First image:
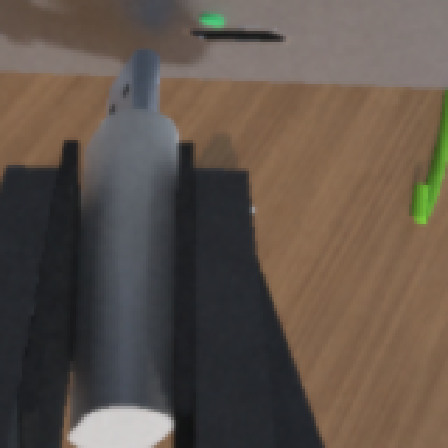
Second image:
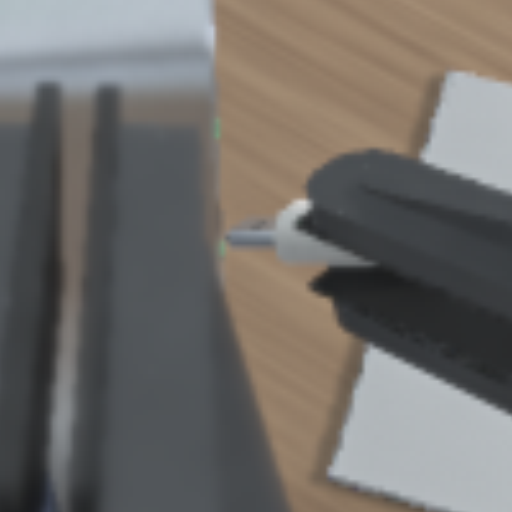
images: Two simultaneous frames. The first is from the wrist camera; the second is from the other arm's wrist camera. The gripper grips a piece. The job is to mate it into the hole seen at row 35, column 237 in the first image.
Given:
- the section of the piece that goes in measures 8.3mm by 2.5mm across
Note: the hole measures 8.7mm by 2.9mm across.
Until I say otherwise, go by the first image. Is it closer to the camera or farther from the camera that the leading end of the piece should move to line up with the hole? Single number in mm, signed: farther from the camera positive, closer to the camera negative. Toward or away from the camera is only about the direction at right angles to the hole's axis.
-10.4
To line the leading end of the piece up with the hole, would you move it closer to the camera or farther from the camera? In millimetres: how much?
10.4 mm closer
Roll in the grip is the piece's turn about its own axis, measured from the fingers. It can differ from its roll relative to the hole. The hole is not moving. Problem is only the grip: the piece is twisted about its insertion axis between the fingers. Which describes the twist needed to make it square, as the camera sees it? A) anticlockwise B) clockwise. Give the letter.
A
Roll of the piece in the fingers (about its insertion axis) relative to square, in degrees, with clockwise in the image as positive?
22°
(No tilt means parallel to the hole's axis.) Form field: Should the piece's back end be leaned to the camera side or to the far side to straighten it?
The back end should be leaned 21° to the far side.
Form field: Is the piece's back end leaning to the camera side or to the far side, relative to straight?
The back end leans 21° to the camera side.
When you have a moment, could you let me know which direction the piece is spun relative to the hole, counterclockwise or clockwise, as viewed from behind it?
Counterclockwise
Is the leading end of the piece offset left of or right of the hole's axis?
Left
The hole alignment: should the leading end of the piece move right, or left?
Right
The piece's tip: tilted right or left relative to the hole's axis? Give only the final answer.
Left
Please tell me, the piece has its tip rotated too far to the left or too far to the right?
Too far to the left.
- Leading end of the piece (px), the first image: (133, 72)
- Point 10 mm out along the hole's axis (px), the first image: (214, 150)
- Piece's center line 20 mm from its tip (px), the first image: (126, 273)
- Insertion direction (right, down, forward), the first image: [0.20, -0.94, 0.26]
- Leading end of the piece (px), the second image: (237, 232)
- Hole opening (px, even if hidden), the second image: (219, 219)
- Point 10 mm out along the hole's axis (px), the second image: (299, 216)
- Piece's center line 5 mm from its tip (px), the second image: (273, 233)
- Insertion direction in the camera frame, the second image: [-1.00, 0.05, 0.04]
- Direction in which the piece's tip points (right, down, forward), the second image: [-0.91, 0.05, 0.42]
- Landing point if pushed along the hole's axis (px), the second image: (219, 233)
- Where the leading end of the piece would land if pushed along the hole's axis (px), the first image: (138, 48)
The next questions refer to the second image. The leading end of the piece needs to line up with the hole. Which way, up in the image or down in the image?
Up
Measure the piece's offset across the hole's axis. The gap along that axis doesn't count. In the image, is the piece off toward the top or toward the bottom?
Bottom
